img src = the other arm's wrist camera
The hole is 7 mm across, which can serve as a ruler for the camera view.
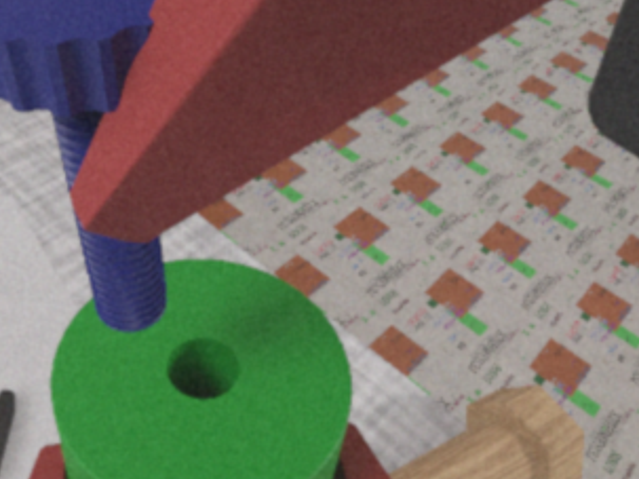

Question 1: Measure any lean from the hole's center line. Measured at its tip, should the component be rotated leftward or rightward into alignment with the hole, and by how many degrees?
Leftward, 3°
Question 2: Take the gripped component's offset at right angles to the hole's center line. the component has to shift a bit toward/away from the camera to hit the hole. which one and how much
away, 2.1 mm
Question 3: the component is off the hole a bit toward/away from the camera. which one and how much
toward, 2.1 mm
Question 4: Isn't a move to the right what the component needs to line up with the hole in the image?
Yes
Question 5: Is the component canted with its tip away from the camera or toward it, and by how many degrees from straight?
Tip away from the camera, 2°
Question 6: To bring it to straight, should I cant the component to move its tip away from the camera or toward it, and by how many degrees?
Tip toward the camera, 2°
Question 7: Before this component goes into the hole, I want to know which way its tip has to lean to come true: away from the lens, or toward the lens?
Toward the lens
